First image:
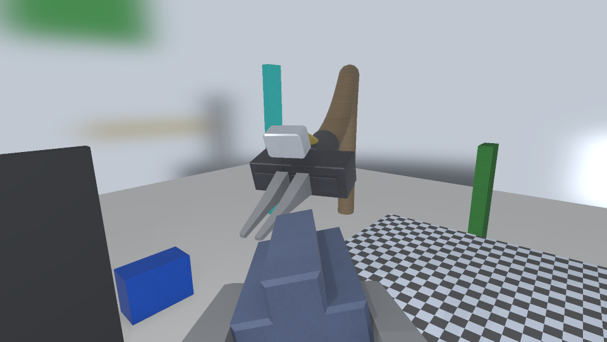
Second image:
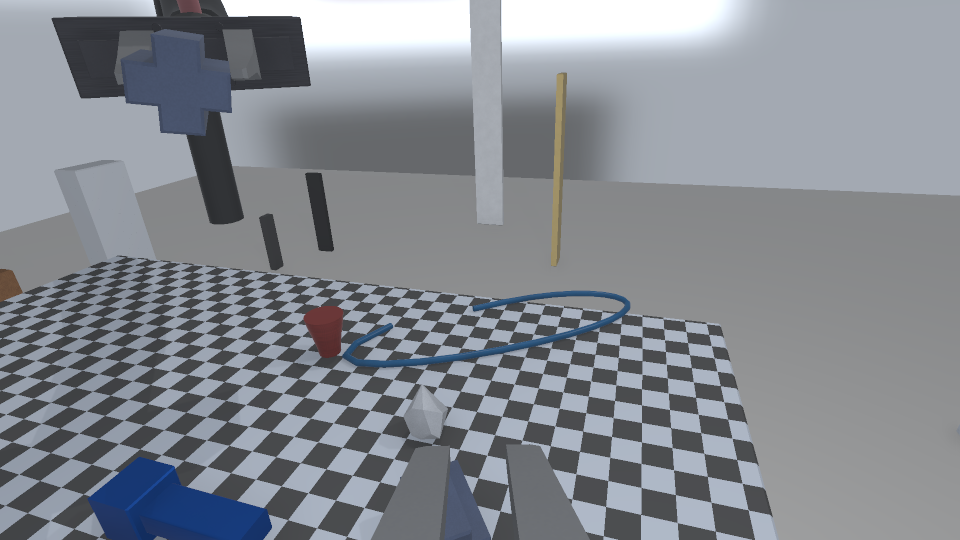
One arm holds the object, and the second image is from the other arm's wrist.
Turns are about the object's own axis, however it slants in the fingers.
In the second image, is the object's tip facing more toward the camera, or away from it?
Toward

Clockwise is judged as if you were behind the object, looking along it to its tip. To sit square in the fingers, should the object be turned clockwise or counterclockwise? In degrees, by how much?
Clockwise, 10°
